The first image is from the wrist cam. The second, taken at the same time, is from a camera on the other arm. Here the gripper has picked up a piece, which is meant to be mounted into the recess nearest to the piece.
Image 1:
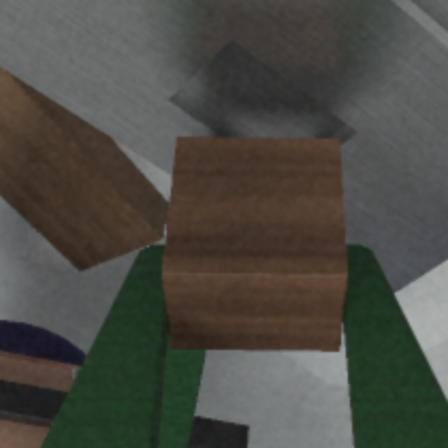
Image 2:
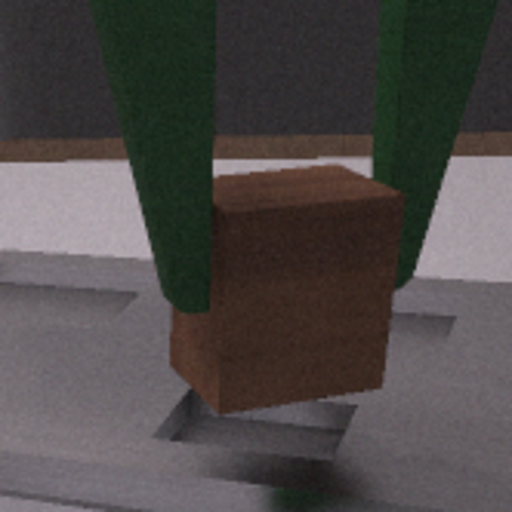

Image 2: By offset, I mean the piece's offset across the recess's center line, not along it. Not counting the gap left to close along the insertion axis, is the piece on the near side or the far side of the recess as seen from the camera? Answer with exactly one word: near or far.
near

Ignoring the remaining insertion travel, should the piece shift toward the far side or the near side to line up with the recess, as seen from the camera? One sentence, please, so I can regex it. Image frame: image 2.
It should shift toward the far side.

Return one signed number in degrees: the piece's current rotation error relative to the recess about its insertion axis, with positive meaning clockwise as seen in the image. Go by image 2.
-41

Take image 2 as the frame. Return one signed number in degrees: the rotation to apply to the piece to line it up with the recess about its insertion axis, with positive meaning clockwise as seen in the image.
41

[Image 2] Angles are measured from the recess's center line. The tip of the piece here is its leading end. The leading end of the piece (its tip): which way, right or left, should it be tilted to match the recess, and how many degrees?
Right, 3°

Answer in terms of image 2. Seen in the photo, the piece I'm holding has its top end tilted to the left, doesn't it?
No

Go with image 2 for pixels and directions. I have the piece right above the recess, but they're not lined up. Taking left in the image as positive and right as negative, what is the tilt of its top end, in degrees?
-3°

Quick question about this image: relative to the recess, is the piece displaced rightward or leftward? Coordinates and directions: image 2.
It's displaced rightward.
